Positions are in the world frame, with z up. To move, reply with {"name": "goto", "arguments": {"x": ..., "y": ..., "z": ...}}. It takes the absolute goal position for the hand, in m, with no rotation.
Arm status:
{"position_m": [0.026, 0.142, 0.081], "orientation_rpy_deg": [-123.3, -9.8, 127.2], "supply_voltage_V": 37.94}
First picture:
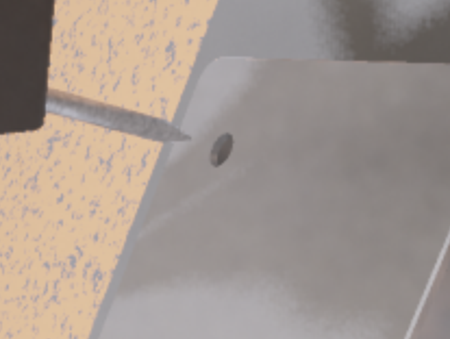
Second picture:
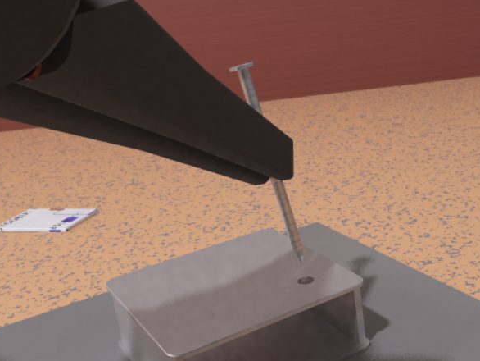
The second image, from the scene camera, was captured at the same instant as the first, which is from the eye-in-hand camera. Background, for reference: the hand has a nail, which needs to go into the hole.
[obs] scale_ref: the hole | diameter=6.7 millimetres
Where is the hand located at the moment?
[0.026, 0.142, 0.081]
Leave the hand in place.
{"name": "goto", "arguments": {"x": 0.026, "y": 0.142, "z": 0.081}}
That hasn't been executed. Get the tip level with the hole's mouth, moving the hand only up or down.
{"name": "goto", "arguments": {"x": 0.026, "y": 0.142, "z": 0.074}}
